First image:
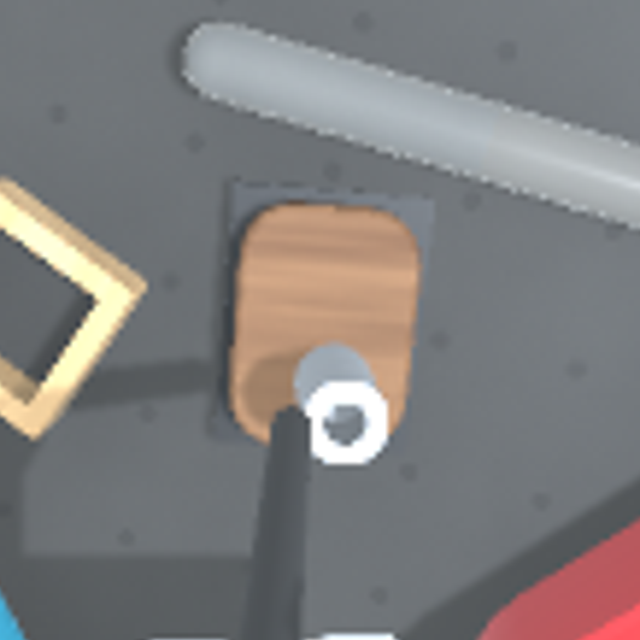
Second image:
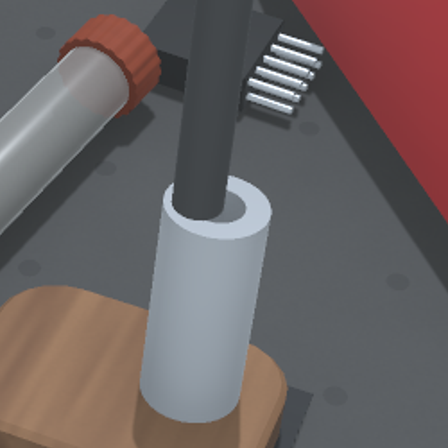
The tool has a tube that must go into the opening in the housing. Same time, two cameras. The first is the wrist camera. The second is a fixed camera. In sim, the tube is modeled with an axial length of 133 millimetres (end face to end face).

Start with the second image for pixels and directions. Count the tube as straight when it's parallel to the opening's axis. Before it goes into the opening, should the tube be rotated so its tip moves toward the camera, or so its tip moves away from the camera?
It should be rotated so its tip moves toward the camera.
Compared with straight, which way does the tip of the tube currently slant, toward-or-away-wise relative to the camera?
Away from the camera
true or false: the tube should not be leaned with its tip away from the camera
true
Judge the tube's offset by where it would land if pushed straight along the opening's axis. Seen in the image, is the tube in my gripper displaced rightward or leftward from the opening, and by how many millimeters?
Leftward, 2.6 mm
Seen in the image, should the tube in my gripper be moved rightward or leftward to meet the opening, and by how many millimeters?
Rightward, 2.6 mm
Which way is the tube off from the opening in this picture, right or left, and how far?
Left, 2.6 mm
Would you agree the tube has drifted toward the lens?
Yes
